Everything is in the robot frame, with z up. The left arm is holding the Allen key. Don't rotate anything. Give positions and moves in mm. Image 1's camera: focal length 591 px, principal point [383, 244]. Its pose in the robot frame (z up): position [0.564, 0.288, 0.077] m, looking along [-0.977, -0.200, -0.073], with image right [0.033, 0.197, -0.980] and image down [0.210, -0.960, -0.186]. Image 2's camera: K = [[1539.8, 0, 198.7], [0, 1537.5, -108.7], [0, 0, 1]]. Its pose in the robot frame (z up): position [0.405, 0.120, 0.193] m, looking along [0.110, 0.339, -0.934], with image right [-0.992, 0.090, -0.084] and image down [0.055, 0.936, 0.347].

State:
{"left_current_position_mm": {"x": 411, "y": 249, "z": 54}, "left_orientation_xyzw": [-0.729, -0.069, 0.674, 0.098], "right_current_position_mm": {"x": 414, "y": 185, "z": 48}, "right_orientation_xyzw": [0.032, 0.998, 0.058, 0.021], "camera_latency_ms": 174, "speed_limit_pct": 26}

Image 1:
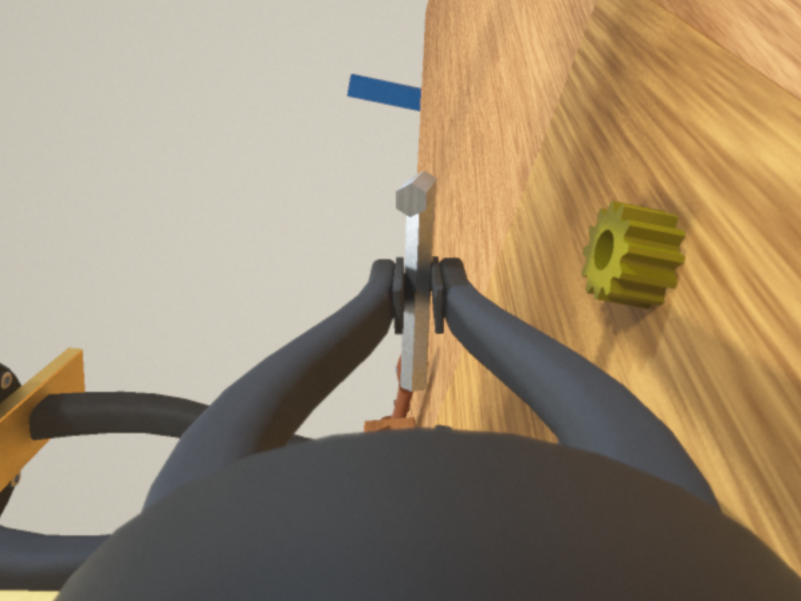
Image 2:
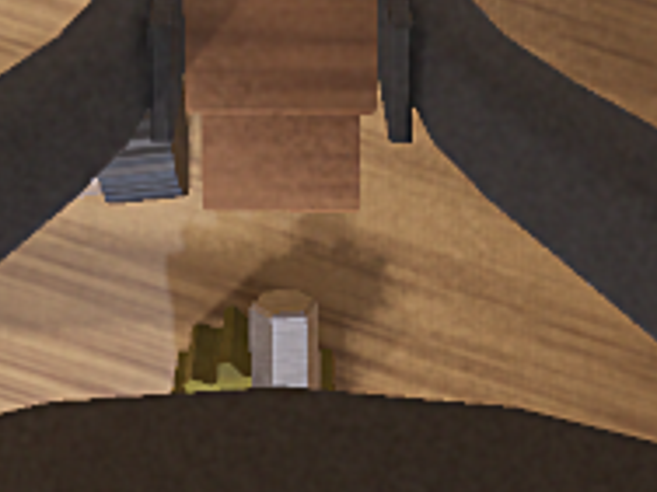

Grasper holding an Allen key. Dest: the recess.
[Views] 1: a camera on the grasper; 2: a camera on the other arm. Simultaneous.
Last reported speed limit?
26%
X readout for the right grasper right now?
414
